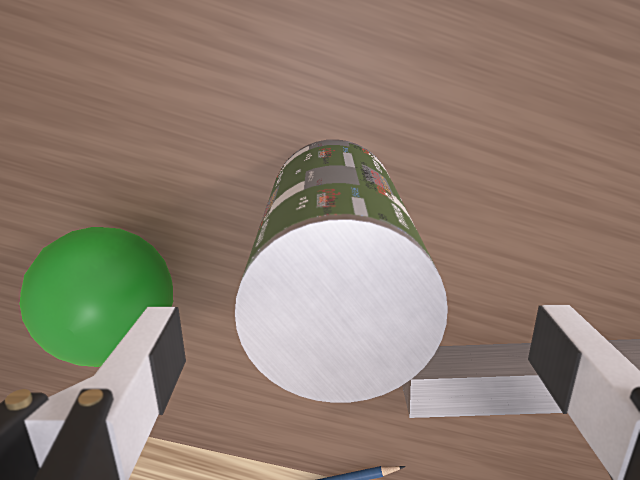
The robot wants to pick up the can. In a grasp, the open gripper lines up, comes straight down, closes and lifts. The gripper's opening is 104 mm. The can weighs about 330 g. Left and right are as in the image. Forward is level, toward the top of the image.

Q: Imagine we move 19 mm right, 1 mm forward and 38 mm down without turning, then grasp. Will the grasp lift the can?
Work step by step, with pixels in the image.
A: Open fingertips: [260, 273] and [541, 272]
Their height above the table: 92 mm
Way in: a finger hits the can at [248, 342].
Answer: No

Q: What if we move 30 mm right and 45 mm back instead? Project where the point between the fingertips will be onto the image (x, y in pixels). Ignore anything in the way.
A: [442, 447]

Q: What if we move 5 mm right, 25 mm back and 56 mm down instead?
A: [358, 308]

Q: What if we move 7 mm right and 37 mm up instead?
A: [398, 426]

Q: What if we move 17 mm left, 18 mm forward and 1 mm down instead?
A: [299, 278]

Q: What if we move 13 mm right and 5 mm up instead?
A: [404, 343]

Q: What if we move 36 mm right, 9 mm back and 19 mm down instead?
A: [458, 324]

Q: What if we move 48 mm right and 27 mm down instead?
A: [488, 289]
